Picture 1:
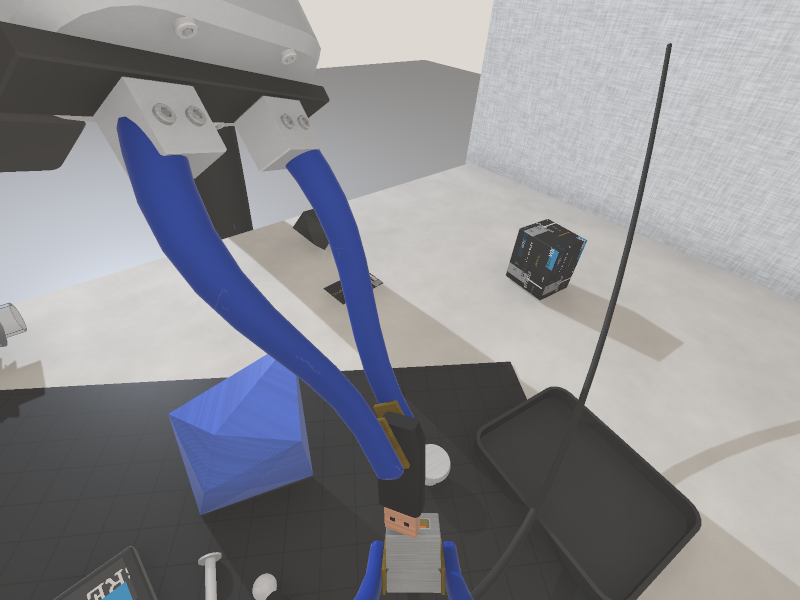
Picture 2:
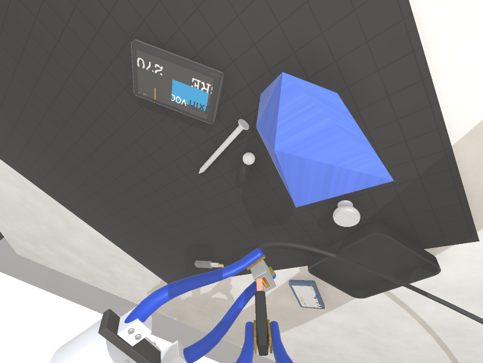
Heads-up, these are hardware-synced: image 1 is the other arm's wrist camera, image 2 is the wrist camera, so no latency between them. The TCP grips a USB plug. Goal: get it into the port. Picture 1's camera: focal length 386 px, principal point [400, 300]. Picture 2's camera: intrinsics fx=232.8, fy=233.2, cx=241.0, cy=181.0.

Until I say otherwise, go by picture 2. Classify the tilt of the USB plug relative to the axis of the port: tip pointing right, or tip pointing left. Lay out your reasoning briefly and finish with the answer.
Tip at [259, 283]
30 mm back along its center line: [261, 321]
If it were straight, that would be at [271, 317]
The difference has a component of 10.7 px left
At about 1.49 px/mm, that's 10.7 / 1.49 = 7.2 mm
Its back end leans asin(7.2 / 30) = 14° that way, so its tip points right
Final answer: right
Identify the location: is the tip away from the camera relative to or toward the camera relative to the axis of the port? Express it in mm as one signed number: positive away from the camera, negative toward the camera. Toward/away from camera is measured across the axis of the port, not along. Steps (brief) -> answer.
Picture 2: tip at [259, 283], port at [265, 282]
Picture 1: tip at [402, 527], port at [412, 523]
Let g be the gap along the axis, d the offset away from picture 2's camera, and s the offset to the right in picture 2
s ≈ -4.6 mm
In picture 2 it looks -1.0 mm out along the axis: 0.73 g + 0.68 d + 0.01 s = -1.0
In picture 1 it looks -3.8 mm across the axis (right is positive): 0.99 d + 0.17 s = -3.8
Solving: g = 1.5 mm, d = -3.0 mm
Final answer: -3.0
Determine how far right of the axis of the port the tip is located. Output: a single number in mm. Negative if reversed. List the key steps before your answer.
Tip at [259, 283], port at [265, 282]
Gap along the axis ≈ 1.5 mm
Pushed straight in, it lands at [258, 282]
Its miss has a component of 5.7 px left
Scale that way ≈ 1.25 px/mm
Offset = 5.7 / 1.25 = 4.6 mm
Final answer: -4.6
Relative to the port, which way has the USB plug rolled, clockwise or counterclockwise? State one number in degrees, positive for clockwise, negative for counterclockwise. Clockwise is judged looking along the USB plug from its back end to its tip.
23
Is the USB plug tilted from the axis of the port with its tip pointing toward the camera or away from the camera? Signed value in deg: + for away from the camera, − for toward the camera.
-3
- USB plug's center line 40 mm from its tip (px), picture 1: [400, 440]
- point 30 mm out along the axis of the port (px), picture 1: [411, 448]
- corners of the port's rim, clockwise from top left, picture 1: [396, 519], [429, 519], [429, 528], [396, 528]
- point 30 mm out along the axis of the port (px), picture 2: [277, 315]
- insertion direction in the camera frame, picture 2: [-0.20, -0.35, 0.92]
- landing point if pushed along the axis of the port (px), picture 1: [402, 531]
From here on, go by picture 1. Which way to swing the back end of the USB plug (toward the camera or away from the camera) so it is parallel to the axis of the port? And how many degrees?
away, 14°
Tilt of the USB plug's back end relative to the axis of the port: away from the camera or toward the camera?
toward
